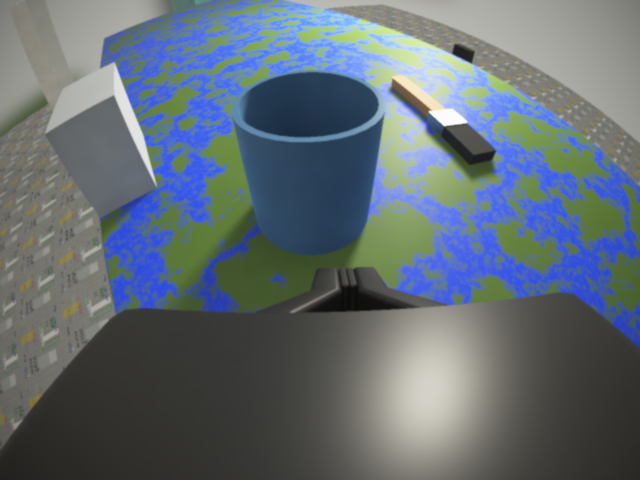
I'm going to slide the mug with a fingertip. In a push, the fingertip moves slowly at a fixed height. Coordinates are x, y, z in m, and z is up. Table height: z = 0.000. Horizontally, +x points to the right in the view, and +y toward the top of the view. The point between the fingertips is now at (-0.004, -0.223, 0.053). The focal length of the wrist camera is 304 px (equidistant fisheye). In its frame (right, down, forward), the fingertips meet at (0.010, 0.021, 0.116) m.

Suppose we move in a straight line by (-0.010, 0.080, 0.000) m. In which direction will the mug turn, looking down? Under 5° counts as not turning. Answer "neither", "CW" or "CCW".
neither

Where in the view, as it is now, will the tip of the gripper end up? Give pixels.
(319, 160)

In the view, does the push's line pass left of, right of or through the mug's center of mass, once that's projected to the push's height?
Through it

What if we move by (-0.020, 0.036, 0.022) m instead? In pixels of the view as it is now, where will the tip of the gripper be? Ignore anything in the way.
(295, 188)
